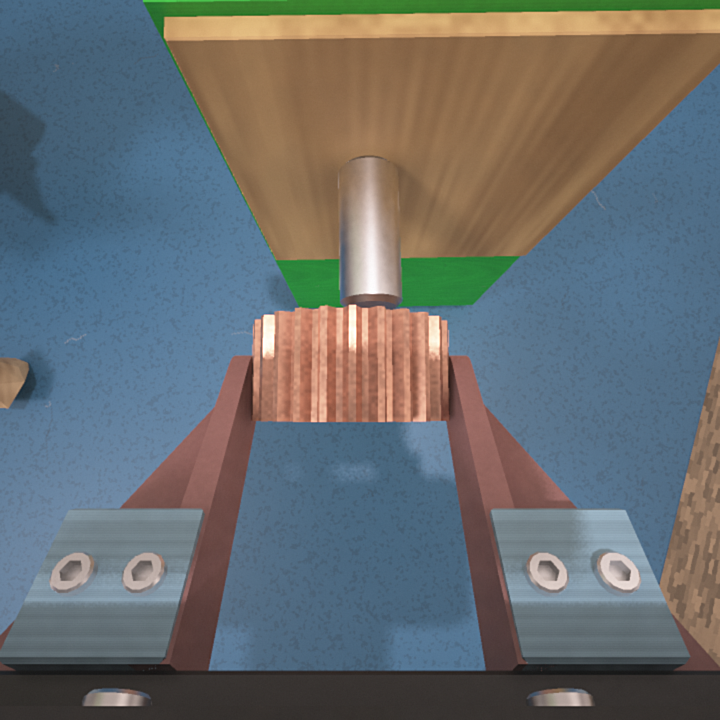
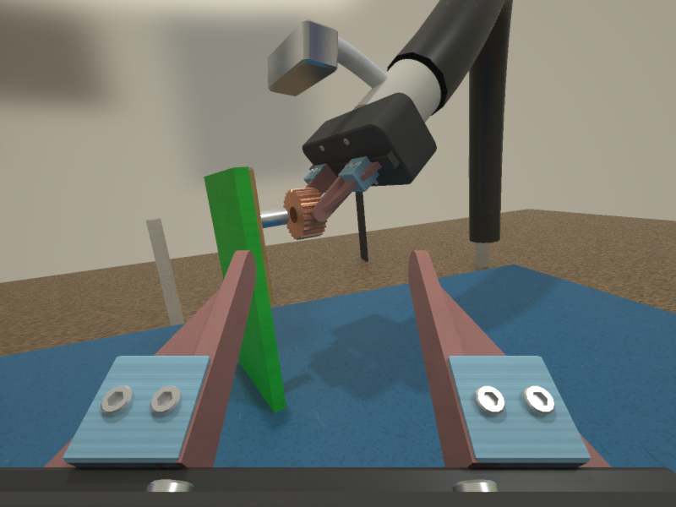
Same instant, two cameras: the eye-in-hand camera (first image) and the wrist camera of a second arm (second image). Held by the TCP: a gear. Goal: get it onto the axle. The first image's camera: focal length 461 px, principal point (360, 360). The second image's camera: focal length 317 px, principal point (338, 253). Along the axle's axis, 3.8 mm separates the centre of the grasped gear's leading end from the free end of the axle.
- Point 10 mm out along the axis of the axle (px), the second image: (298, 213)
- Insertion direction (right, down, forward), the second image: [-0.83, 0.21, -0.52]

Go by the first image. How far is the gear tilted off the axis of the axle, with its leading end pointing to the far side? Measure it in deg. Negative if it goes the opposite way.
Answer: -1

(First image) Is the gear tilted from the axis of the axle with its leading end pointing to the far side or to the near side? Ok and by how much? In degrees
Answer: Near side, 1°
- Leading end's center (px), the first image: (351, 327)
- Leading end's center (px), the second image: (293, 215)
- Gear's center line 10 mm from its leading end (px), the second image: (306, 213)
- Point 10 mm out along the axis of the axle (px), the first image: (372, 360)

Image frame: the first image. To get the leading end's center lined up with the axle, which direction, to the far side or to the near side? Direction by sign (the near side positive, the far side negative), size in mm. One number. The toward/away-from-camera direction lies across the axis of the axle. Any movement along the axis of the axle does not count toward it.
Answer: 0
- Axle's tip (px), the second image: (286, 215)
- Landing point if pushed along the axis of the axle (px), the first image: (350, 307)

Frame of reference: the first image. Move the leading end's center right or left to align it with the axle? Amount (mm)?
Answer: Right, 4 mm
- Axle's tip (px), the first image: (371, 307)
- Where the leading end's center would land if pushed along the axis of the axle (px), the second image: (288, 215)
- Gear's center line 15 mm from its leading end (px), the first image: (350, 408)

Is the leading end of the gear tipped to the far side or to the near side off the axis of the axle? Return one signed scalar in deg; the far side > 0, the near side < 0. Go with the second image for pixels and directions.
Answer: 1
